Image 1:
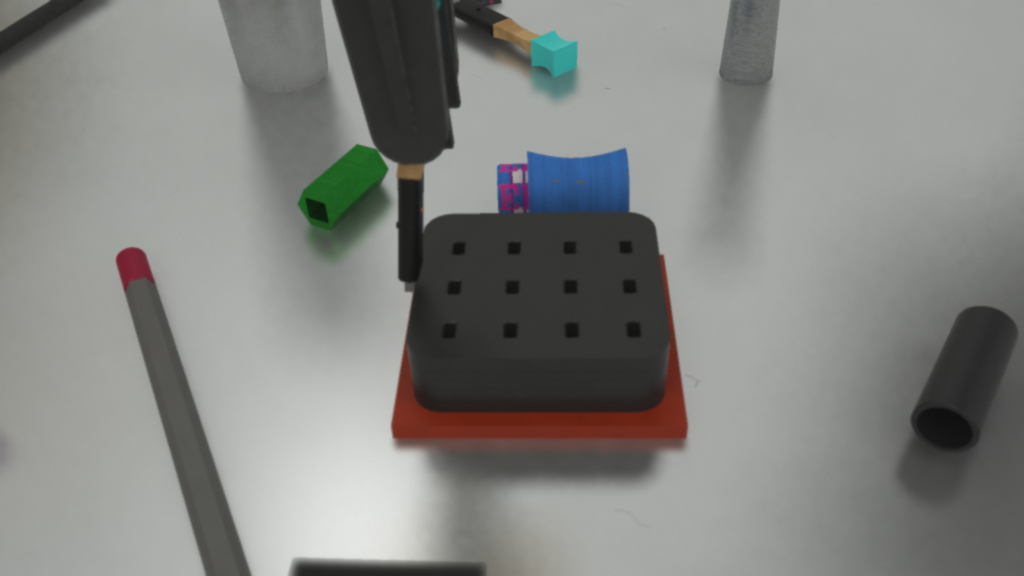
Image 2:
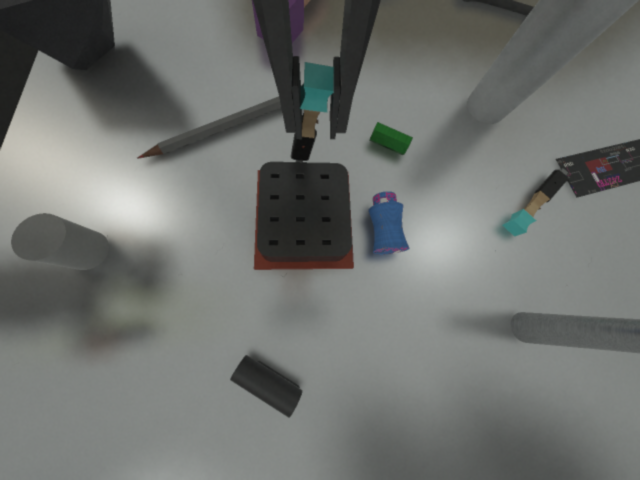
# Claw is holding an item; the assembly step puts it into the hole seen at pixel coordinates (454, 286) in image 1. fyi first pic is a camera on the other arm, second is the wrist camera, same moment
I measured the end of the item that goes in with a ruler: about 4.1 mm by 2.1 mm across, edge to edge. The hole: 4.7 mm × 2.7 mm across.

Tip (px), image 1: (410, 287)
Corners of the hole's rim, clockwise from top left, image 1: (448, 280), (460, 280), (459, 293), (447, 293)
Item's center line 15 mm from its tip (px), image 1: (410, 228)
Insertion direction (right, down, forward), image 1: [0.04, 0.76, 0.65]
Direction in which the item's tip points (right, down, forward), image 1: [-0.06, 0.83, 0.56]
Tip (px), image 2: (299, 160)
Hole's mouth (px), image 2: (300, 176)
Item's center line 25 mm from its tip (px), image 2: (304, 136)
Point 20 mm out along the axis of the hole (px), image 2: (300, 155)
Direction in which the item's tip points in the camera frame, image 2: [-0.19, 0.16, 0.97]
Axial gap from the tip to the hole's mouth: 0.5 mm
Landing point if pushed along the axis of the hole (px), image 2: (299, 160)
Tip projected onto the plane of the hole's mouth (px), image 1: (410, 288)
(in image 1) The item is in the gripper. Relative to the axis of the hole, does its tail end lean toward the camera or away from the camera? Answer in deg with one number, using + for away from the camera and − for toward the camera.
5
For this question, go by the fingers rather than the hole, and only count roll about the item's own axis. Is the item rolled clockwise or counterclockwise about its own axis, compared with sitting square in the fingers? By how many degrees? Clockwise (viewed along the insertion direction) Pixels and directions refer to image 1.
1 degree clockwise
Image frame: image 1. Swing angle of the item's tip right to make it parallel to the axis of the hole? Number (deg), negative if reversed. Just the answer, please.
6
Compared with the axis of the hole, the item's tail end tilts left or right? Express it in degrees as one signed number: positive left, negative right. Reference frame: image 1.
-6
